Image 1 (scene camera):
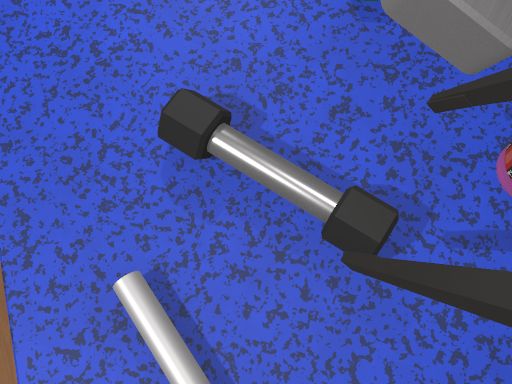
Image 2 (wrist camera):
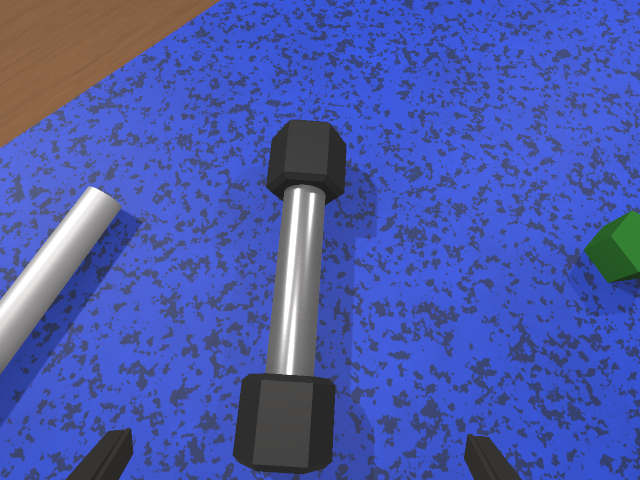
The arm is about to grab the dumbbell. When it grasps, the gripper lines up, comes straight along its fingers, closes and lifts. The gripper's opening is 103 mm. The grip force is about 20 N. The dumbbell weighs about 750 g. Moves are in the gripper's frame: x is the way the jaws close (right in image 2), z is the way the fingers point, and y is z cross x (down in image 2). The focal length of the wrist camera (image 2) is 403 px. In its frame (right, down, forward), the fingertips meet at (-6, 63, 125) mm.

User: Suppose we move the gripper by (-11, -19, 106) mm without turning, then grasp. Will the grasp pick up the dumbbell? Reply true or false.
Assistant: true
